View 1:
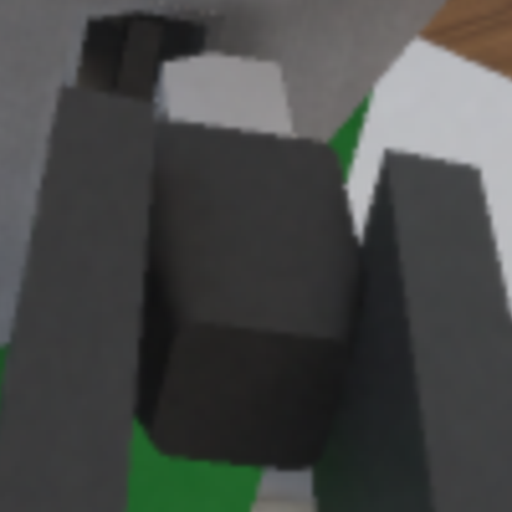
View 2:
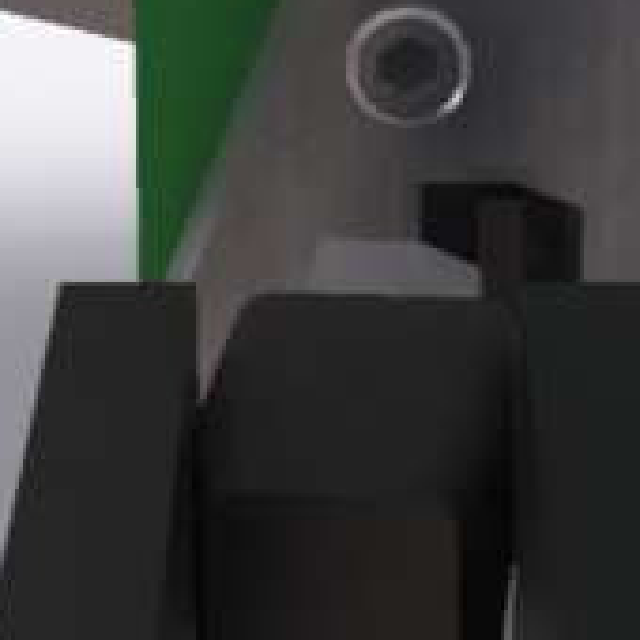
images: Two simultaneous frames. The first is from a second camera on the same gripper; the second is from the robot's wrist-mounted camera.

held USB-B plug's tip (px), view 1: (209, 107)
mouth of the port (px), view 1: (137, 68)
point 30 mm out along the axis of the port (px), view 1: (103, 342)
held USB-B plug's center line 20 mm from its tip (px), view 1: (234, 285)
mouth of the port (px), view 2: (500, 267)
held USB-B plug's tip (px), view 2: (401, 320)
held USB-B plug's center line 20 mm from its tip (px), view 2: (359, 492)
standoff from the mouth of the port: 4.9 mm
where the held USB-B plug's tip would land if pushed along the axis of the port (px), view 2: (400, 288)
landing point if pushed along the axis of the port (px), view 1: (212, 69)
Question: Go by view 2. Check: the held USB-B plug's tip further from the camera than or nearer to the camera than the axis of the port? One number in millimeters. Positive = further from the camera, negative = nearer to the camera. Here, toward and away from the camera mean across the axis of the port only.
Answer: 0.6
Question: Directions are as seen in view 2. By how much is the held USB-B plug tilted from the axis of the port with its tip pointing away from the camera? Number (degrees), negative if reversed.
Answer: -1
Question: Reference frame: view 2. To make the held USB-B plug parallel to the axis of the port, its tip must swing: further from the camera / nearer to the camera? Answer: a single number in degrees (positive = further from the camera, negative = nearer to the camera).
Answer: 1
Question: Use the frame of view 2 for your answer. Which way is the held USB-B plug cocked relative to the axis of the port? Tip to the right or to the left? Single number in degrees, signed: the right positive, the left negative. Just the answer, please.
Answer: 6
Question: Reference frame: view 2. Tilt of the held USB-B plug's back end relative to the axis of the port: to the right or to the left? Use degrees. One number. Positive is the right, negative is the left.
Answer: -6
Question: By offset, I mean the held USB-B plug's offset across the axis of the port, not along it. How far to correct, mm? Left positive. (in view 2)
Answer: -4.9 mm
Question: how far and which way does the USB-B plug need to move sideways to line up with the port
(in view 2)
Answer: 4.9 mm right
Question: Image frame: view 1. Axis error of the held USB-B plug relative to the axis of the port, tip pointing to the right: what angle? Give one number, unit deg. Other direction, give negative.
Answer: -6
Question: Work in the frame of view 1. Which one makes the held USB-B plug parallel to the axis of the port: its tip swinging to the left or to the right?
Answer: right
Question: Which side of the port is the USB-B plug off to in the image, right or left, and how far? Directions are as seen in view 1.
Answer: Right, 4.9 mm
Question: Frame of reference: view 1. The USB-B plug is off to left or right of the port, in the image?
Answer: Right
